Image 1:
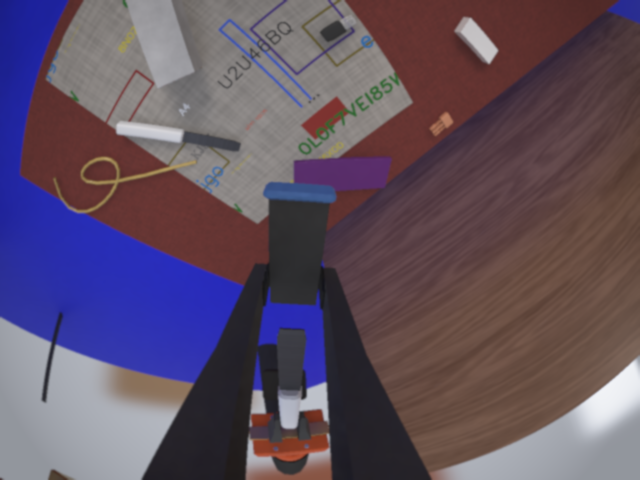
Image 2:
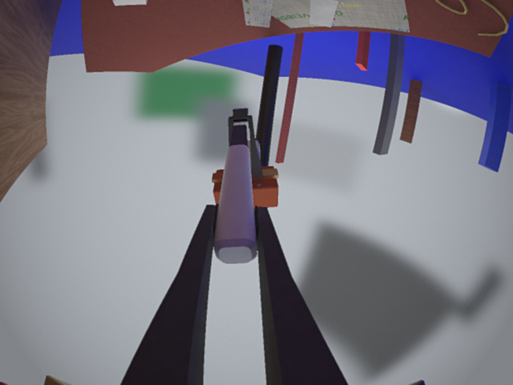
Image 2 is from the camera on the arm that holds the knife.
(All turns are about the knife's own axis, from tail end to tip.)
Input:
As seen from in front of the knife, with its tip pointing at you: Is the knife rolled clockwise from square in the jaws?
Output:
yes
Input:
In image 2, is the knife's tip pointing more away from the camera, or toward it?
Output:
away
